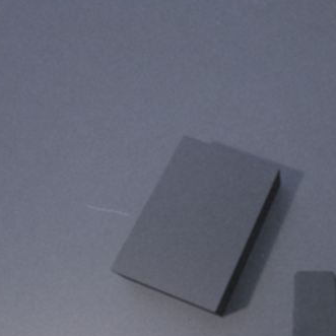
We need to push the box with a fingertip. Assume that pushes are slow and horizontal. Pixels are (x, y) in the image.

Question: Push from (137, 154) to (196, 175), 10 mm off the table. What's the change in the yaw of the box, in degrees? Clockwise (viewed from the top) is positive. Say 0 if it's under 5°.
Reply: 20
